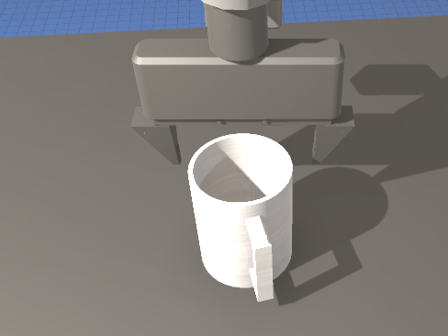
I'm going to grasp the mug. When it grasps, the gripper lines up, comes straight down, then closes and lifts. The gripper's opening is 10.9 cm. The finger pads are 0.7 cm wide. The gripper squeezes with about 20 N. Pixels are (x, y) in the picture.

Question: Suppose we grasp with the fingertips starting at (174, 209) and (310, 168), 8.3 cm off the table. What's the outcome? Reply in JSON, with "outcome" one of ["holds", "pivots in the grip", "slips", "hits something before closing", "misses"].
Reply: {"outcome": "holds"}
